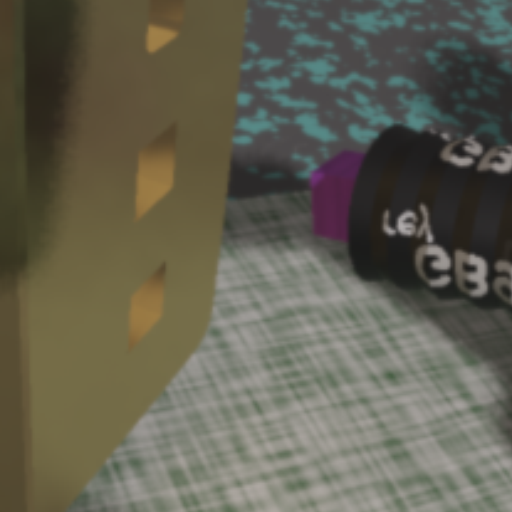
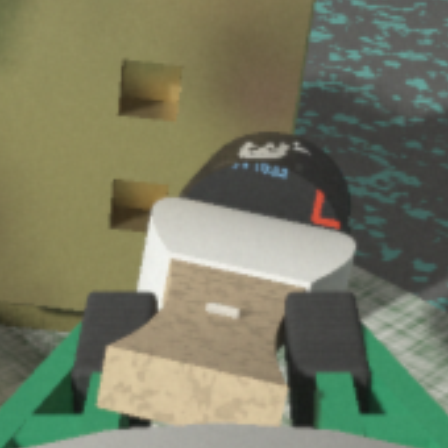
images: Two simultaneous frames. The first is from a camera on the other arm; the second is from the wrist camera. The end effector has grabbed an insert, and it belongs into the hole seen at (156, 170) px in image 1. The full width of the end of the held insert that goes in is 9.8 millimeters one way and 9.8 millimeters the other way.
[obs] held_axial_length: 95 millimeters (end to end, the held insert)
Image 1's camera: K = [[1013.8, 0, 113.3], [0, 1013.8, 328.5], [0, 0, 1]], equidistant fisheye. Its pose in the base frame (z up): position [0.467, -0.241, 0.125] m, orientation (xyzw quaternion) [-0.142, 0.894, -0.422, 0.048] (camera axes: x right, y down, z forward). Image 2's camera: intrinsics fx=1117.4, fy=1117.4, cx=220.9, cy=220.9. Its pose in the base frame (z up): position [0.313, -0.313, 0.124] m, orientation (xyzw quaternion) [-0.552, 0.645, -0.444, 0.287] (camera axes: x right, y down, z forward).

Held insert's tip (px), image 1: [327, 191]
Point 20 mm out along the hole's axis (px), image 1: [300, 218]
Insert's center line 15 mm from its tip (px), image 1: [421, 209]
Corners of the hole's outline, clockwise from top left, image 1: [139, 152], [177, 119], [172, 186], [135, 222]
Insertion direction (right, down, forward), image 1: [-0.86, -0.34, 0.37]
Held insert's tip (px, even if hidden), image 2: [277, 192]
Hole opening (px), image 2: [149, 91]
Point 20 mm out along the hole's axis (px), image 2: [142, 134]
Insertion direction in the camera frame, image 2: [0.00, -0.44, 0.90]
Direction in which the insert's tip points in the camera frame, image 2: [0.12, -0.20, 0.97]
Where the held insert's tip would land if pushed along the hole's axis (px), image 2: [272, 153]
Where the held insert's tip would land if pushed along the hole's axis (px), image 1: [224, 157]

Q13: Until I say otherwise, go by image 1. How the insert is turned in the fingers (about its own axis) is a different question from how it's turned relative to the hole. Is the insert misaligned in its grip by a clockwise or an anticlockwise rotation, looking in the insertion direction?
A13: Clockwise

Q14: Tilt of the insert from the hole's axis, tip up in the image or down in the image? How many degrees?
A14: 6.7° down

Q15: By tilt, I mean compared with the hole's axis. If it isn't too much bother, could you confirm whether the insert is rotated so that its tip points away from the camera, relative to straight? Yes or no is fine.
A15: Yes

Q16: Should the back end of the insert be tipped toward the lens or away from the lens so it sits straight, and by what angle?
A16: Away from the lens, 14.9°

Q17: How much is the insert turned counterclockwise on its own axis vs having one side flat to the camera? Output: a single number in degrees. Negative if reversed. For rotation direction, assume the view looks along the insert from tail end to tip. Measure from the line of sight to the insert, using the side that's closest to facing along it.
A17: 25.6

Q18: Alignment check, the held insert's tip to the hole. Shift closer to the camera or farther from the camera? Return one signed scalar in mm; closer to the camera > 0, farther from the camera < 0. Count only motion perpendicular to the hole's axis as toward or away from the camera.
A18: 24.0

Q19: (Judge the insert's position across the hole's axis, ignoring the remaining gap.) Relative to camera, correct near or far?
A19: Near
